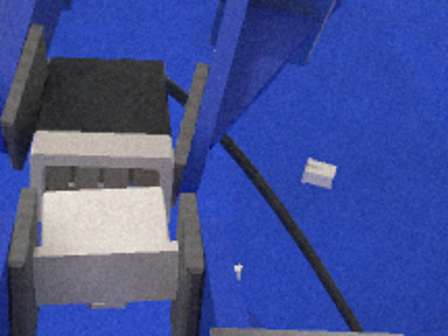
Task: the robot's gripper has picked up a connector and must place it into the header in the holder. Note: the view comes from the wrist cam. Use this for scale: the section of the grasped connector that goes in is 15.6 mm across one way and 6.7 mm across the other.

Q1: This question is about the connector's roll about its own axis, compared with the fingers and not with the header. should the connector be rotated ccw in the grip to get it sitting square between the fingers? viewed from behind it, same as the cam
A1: no
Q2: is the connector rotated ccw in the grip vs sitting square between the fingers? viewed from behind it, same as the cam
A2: yes
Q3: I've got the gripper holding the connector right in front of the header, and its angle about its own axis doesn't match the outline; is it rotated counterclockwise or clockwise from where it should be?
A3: It's rotated 3.6° counterclockwise from where it should be.
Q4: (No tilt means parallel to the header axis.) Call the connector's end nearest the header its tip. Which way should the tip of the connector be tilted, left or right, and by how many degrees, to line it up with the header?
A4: Right, 2.5 degrees
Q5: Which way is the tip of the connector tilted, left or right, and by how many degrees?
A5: Left, 2.5 degrees
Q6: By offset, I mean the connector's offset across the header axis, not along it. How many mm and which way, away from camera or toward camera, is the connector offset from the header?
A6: 2 mm toward the camera.
